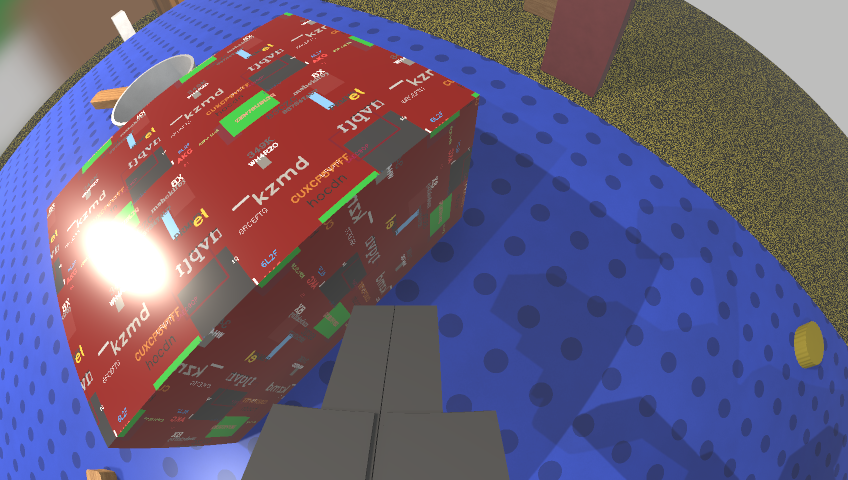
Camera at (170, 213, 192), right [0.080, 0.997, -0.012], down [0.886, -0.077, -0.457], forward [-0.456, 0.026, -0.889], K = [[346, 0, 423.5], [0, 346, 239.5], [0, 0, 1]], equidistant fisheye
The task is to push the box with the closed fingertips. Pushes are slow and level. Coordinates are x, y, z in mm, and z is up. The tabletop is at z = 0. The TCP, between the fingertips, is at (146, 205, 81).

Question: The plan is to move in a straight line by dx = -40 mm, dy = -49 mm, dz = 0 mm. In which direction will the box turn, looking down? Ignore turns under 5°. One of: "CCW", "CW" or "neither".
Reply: neither

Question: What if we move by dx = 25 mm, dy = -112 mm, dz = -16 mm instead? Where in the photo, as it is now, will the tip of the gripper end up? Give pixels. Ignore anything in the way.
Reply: (156, 393)

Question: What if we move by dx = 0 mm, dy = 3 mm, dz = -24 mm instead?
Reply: (410, 342)

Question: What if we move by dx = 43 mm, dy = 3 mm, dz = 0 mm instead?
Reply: (415, 463)

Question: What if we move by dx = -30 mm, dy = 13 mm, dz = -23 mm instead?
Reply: (428, 270)

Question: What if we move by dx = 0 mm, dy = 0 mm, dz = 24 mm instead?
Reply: (388, 310)

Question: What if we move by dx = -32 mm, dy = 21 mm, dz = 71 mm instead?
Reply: (467, 70)

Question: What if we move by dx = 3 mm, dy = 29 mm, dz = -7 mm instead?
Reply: (484, 334)

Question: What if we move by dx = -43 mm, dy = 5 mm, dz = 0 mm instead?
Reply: (404, 216)
